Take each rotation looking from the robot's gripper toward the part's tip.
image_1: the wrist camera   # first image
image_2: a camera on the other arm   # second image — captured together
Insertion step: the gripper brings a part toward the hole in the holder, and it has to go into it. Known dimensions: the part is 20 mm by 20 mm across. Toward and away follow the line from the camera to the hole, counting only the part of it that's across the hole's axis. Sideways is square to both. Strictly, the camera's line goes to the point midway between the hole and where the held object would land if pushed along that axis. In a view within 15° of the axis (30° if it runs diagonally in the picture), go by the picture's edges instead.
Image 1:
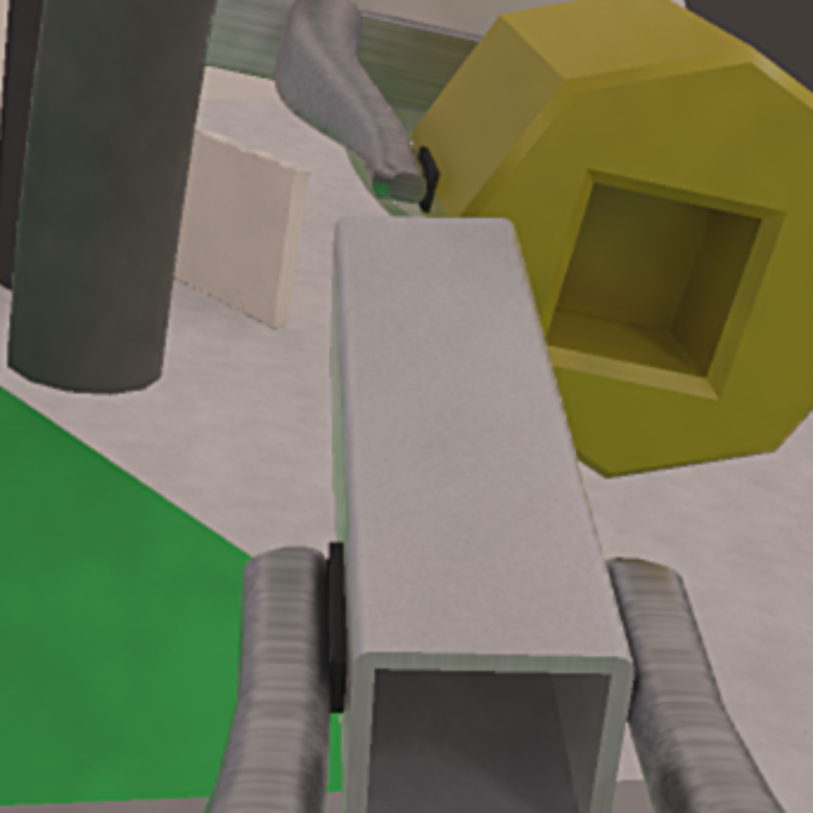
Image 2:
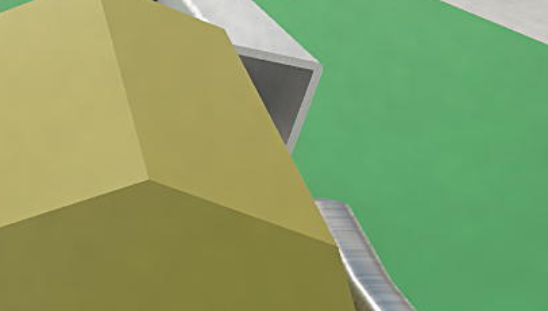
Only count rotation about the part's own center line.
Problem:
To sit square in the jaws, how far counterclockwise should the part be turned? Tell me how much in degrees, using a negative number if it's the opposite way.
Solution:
-1
